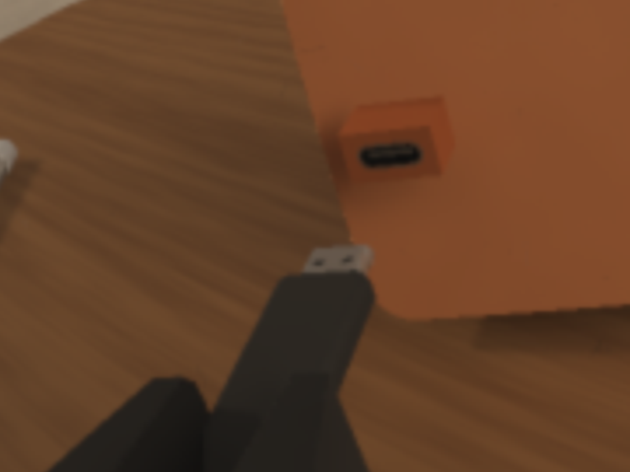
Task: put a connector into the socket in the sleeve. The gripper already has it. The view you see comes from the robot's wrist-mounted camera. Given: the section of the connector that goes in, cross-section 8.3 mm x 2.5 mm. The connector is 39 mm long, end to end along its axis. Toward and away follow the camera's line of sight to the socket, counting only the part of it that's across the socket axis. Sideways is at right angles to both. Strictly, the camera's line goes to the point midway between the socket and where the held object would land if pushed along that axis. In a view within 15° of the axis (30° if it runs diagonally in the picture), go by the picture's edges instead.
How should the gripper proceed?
It's lined up and straight, so push it straight in.
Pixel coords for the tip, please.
(343, 254)
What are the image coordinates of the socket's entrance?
(390, 155)
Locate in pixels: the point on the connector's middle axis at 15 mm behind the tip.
(307, 331)
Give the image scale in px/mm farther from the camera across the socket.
6.0
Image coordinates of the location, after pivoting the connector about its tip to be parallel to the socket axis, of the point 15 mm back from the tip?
(307, 330)
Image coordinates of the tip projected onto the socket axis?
(341, 254)
